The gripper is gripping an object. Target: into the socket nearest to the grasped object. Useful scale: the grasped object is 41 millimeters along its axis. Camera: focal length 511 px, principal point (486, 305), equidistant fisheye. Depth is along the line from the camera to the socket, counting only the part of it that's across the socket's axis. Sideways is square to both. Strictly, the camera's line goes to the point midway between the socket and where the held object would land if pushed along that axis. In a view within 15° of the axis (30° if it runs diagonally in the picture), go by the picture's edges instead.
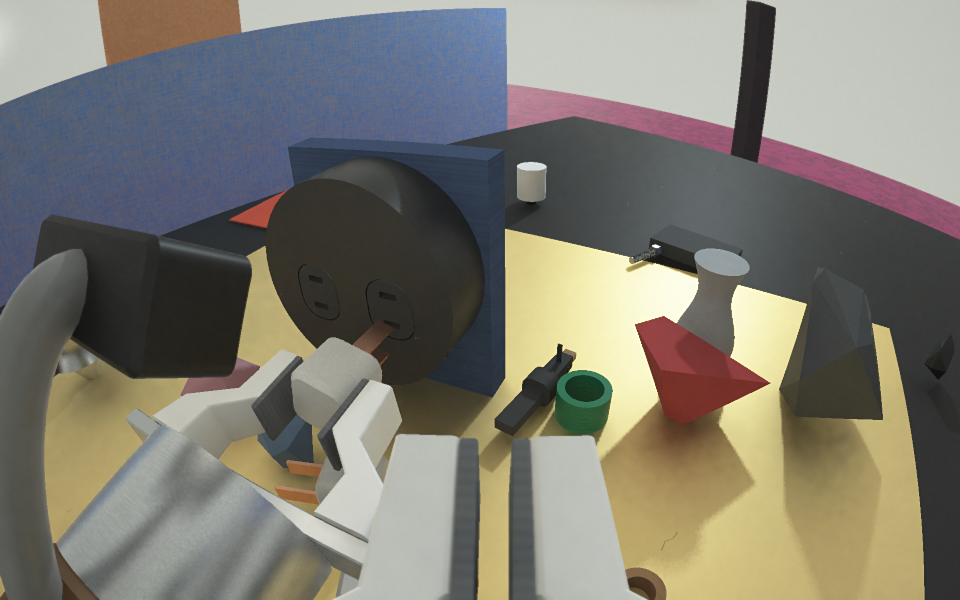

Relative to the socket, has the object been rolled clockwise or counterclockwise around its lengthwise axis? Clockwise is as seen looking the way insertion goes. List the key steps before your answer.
Across its tip, its midline runs from (376, 334) to (391, 341)
Matched to the socket, that would run from (376, 336) to (391, 339)
So it's rolled about 15° clockwise
Final answer: Clockwise
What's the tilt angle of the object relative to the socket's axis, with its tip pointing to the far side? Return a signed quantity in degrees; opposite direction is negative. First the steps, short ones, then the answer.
If it were straight, the object would be seen about 51° from end-on
It's seen about 49° from end-on
Its tail end leans 51 - 49 = 2° to the near side, so its tip points to the far side
Final answer: 2
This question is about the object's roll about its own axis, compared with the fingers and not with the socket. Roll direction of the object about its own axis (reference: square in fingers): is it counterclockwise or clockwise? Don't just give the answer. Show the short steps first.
Across its tip, its midline runs from (376, 334) to (391, 341)
Square in the fingers, that would run from (376, 336) to (391, 339)
So it's rolled about 16° clockwise
Final answer: Clockwise
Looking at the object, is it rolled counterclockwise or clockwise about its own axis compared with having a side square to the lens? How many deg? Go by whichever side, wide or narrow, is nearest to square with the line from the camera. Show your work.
Across its tip, its midline runs from (376, 334) to (391, 341)
Square to the camera, that would run from (377, 331) to (390, 344)
So it's rolled about 26° counterclockwise
Final answer: 26° counterclockwise
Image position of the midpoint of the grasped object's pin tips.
(383, 337)
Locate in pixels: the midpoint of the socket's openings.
(389, 311)
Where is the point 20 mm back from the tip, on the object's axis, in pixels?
(353, 370)
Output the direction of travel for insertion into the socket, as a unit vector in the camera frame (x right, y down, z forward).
[0.41, -0.50, 0.76]
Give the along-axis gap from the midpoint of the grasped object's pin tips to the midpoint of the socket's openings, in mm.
10.9
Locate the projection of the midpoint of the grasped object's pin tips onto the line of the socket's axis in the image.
(373, 326)
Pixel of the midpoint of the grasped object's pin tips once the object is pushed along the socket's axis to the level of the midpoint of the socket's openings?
(399, 322)
